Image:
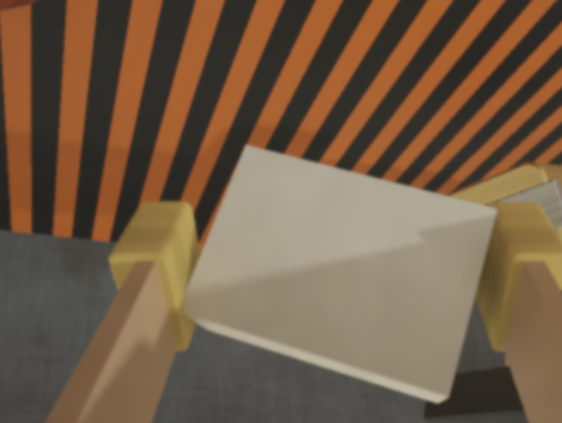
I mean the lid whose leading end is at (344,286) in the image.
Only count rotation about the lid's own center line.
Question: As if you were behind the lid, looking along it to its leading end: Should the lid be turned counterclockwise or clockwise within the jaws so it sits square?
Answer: Counterclockwise
